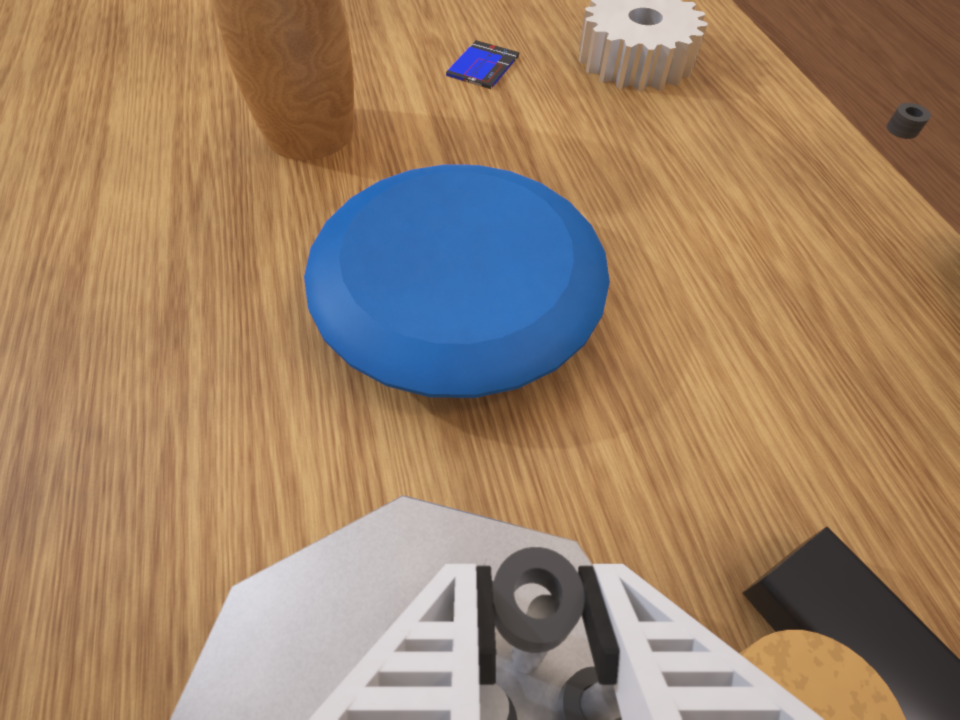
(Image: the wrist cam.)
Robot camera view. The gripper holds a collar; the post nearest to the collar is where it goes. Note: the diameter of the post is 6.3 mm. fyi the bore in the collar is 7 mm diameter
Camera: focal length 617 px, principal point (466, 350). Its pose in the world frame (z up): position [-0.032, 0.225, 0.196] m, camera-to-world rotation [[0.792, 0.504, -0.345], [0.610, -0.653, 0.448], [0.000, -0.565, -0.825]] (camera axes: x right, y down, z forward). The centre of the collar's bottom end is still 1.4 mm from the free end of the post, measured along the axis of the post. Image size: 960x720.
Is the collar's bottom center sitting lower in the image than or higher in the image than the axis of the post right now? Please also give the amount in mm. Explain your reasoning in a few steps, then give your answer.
Bottom at (532, 606), post at (547, 615)
Gap along the axis ≈ 1.4 mm
Pushed straight on, it lands at (532, 608)
Its miss has a component of 6.7 px toward the top of the picture
Scale that way ≈ 6.78 px/mm
Offset = 6.7 / 6.78 = 1.0 mm
Final answer: 1.0 mm higher
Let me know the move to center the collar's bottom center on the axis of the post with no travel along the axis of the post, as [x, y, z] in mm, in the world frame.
[2.4, 0.6, 0.0]
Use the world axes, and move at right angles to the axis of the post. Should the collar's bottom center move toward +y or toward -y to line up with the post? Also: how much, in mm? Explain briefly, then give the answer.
Move to the right ≈ 2.3 mm, along [0.79, 0.61, 0.00]
Move toward the bottom of the picture ≈ 1.0 mm, along [0.61, -0.79, 0.00]
y: 2.3 × 0.61 + 1.0 × -0.79 = 0.6 mm
Final answer: 0.6 mm +y
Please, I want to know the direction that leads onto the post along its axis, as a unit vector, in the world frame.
[0.00, 0.00, -1.00]
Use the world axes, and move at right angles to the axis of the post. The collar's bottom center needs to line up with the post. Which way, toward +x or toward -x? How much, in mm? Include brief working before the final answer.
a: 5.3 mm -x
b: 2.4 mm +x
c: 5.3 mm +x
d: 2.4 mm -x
Move to the right ≈ 2.3 mm, along [0.79, 0.61, 0.00]
Move toward the bottom of the picture ≈ 1.0 mm, along [0.61, -0.79, 0.00]
x: 2.3 × 0.79 + 1.0 × 0.61 = 2.4 mm
Final answer: b
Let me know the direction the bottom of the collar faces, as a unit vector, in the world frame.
[0.00, 0.00, -1.00]
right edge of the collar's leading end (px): (575, 606)
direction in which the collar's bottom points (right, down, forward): [0.00, 0.57, 0.83]
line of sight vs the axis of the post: 13°
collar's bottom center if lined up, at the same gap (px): (548, 613)
